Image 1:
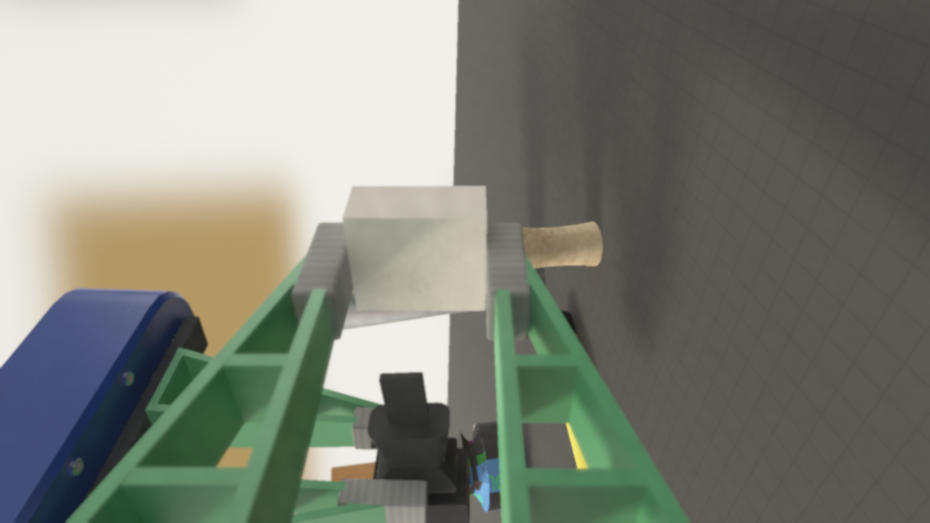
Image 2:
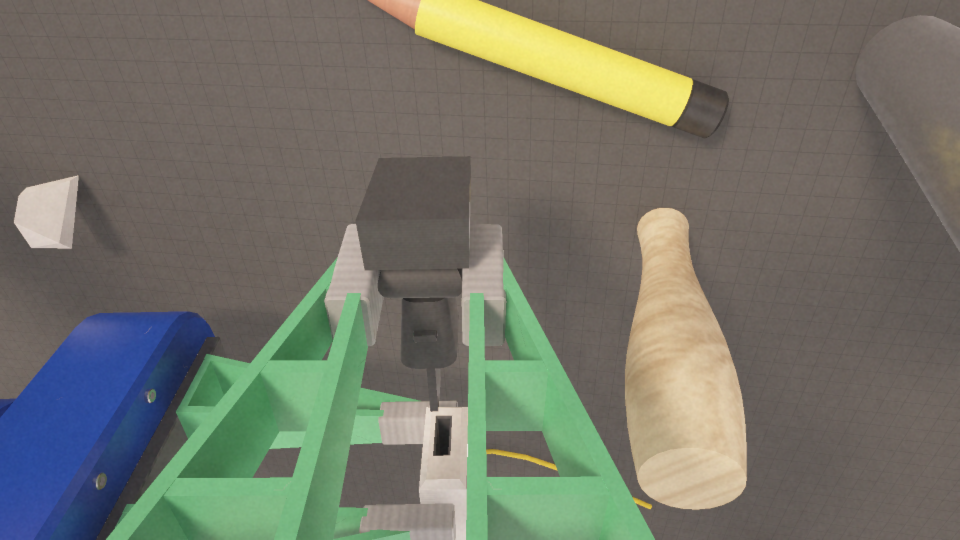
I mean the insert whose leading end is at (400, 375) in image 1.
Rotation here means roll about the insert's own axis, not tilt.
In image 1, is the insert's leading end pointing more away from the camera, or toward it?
Toward
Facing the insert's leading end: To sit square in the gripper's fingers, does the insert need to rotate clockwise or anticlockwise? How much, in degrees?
0°
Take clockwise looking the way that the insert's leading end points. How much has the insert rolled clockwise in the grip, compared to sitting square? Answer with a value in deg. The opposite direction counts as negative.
0
